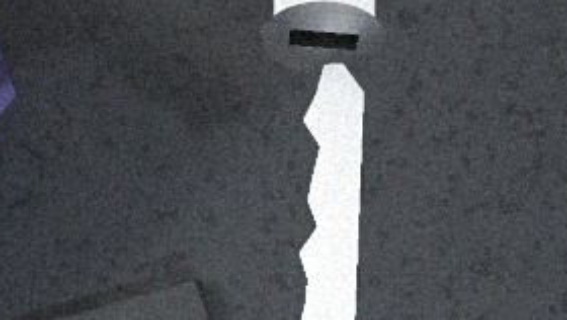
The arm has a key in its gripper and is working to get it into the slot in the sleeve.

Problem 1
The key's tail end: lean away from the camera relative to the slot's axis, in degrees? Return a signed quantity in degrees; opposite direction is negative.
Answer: 11
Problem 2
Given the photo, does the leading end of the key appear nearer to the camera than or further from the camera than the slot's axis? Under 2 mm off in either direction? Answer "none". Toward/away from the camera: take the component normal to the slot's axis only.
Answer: Further
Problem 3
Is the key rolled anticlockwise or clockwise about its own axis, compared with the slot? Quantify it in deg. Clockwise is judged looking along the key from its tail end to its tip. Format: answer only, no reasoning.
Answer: 17 degrees anticlockwise
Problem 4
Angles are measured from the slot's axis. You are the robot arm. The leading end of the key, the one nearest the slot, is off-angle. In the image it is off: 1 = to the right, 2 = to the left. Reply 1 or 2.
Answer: 1
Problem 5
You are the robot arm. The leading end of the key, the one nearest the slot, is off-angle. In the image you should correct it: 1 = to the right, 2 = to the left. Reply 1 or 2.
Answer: 2
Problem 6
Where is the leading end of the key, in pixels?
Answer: [335, 68]
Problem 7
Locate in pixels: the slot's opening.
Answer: [323, 39]
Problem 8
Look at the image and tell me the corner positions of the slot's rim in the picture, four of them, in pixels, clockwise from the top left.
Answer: [290, 28], [360, 34], [355, 50], [287, 45]
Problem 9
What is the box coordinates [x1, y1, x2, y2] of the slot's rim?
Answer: [287, 28, 360, 50]
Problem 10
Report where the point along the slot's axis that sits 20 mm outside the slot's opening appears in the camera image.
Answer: [321, 227]
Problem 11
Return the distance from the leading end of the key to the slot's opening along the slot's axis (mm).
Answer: 0.8
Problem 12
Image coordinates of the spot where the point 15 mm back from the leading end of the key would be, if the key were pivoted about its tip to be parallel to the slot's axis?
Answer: [334, 202]
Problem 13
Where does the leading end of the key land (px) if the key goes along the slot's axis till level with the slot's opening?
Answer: [335, 61]
